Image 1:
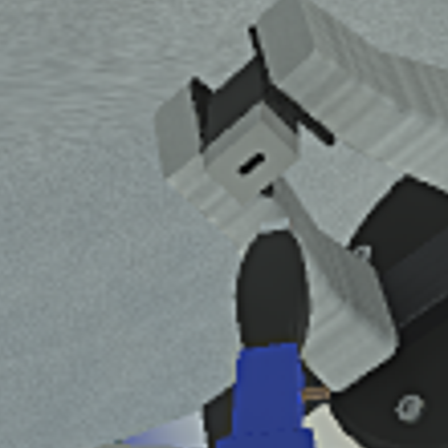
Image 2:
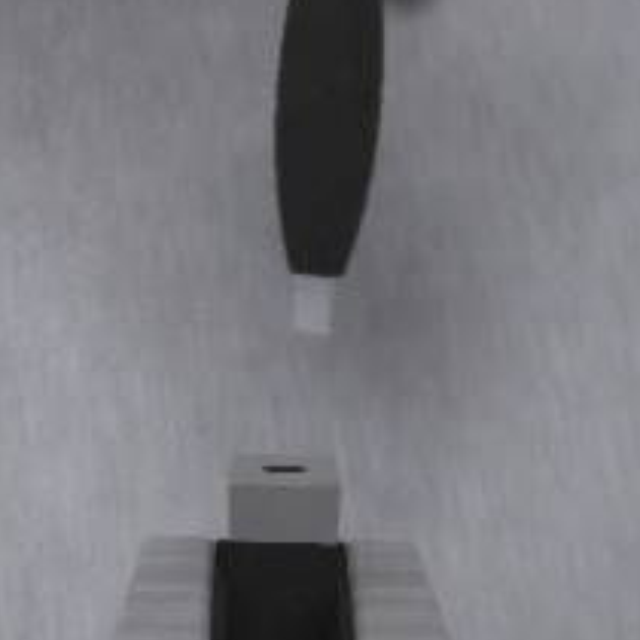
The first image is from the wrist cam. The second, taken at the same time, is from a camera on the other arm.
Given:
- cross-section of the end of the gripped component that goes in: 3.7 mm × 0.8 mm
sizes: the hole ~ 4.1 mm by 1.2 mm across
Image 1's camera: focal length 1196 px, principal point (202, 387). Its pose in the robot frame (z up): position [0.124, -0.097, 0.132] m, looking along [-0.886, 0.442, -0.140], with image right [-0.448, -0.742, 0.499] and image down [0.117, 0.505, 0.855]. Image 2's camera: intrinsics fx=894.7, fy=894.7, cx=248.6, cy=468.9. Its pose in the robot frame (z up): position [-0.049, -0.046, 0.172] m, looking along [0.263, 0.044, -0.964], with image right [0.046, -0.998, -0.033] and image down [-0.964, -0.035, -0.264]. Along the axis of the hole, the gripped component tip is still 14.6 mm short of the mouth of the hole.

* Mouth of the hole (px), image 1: (251, 164)
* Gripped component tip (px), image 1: (276, 222)
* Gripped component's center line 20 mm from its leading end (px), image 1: (273, 302)
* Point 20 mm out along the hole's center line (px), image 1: (249, 241)
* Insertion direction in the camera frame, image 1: [0.04, -0.62, 0.78]
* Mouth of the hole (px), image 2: (284, 469)
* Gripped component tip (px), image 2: (312, 331)
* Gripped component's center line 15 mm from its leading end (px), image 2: (324, 154)
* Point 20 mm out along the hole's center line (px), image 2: (291, 265)
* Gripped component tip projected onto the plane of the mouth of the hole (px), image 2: (306, 480)
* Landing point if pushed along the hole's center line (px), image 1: (275, 167)
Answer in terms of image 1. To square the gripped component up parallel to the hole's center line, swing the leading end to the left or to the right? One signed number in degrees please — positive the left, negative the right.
1
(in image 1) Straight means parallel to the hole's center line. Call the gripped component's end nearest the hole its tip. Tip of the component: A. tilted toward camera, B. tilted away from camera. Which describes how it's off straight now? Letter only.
B
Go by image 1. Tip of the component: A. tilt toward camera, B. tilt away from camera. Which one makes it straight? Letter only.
A
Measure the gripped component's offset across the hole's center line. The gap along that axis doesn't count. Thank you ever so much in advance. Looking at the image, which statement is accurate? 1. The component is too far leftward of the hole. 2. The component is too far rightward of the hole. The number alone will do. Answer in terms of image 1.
2
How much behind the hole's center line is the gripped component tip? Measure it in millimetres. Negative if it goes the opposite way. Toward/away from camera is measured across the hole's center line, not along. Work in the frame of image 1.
1
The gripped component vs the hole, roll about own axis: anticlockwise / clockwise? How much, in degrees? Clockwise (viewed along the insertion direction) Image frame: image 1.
32 degrees clockwise
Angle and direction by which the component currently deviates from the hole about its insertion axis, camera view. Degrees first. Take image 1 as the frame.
32° clockwise
